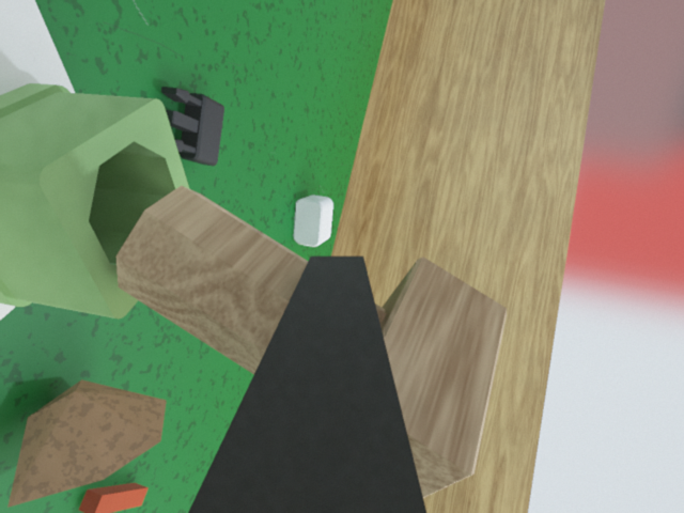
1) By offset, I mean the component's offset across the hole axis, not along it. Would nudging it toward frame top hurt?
No
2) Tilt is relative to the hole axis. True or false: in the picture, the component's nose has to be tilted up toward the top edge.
False
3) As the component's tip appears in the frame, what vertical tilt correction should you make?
Tip tilted down
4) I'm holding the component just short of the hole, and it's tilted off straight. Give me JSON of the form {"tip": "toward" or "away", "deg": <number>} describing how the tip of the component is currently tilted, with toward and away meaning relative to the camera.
{"tip": "toward", "deg": 8}
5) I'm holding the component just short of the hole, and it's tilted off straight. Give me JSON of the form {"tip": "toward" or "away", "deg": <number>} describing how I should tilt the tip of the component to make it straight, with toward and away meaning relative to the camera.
{"tip": "away", "deg": 8}
